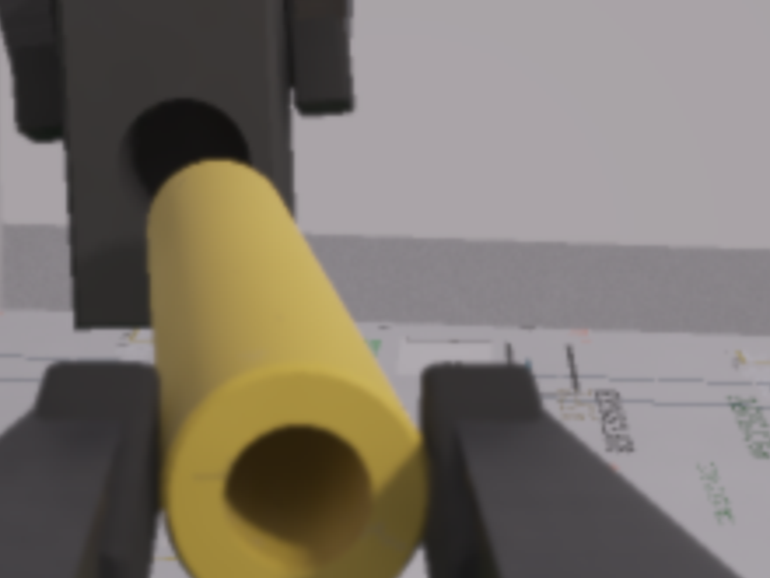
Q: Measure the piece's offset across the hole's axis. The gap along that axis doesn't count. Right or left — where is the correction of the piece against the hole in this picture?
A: Left
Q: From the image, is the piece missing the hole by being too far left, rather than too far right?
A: No
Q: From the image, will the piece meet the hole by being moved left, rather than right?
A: Yes
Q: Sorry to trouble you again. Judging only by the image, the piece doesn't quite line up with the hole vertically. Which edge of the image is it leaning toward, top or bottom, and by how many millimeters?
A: Bottom, 7.1 mm
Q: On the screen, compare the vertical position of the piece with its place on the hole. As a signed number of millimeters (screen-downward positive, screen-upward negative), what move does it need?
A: -7.1 mm
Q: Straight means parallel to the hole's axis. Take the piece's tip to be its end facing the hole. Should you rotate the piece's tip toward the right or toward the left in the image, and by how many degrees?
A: Toward the right, 9°
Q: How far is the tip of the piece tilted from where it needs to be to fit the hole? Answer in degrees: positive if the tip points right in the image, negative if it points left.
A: -9°
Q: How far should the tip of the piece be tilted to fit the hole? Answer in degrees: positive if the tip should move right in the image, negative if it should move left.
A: +9°
